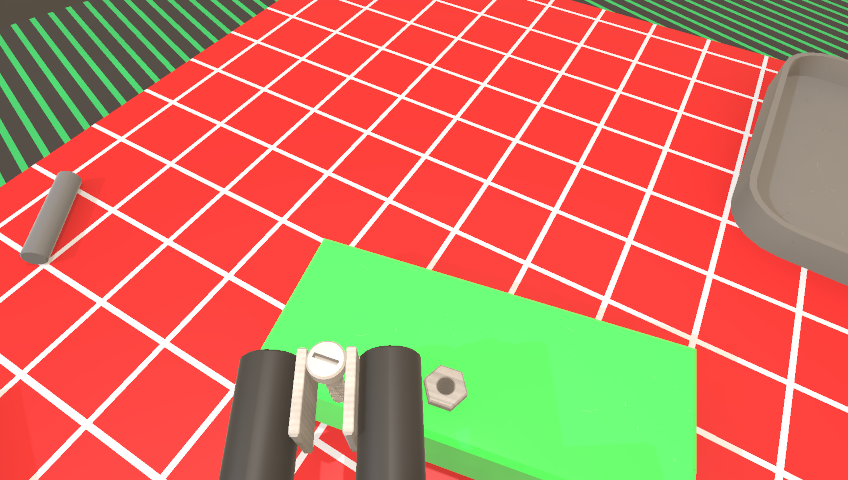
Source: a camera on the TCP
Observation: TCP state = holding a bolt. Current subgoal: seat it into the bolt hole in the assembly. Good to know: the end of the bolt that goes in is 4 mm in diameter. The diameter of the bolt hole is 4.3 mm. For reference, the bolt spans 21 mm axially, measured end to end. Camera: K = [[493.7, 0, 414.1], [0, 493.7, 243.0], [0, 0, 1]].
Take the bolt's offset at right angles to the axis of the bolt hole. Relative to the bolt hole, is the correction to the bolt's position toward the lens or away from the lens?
Away from the lens
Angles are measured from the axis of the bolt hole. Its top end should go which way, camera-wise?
Away from the camera.
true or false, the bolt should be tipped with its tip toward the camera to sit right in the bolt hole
true
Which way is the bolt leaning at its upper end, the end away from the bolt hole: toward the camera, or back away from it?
Toward the camera
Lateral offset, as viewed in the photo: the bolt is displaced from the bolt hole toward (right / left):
Left
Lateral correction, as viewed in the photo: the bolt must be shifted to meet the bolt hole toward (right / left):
Right
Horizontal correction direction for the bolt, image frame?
right
